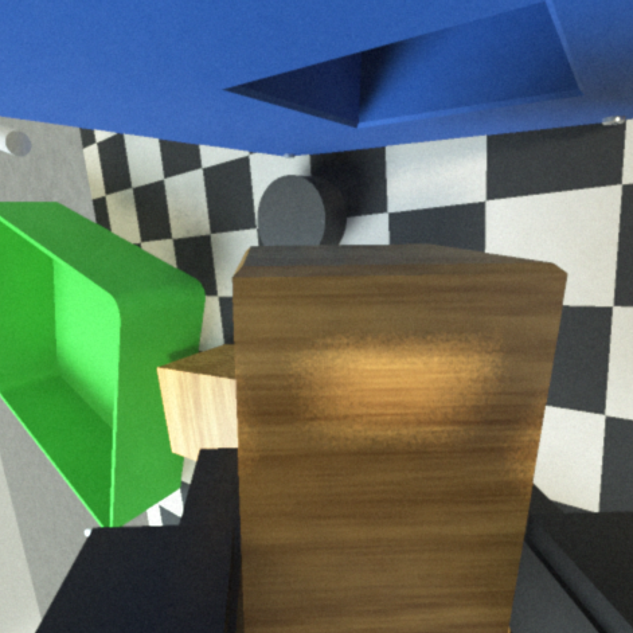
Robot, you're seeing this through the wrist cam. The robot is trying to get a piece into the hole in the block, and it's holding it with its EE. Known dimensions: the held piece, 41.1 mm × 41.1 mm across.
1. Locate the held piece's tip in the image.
[362, 252]
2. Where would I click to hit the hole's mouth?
[411, 92]
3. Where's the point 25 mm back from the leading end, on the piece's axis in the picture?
[356, 389]
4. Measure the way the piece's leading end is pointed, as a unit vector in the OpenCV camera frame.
[-0.01, -0.97, -0.24]
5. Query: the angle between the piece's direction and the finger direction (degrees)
90
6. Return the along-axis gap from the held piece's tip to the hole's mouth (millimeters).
26.6
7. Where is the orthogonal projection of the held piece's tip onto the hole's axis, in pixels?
[400, 246]
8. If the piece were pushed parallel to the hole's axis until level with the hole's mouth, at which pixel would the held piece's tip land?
[370, 75]
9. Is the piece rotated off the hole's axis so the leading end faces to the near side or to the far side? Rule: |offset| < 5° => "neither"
neither
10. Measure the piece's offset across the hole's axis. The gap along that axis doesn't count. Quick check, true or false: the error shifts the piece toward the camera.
True
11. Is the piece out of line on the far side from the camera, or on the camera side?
On the camera side, 11.7 mm.
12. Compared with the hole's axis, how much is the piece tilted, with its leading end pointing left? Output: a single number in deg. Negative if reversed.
0
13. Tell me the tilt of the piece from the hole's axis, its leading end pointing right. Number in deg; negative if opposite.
0
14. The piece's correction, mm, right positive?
6.6 mm
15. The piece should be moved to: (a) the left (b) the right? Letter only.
b
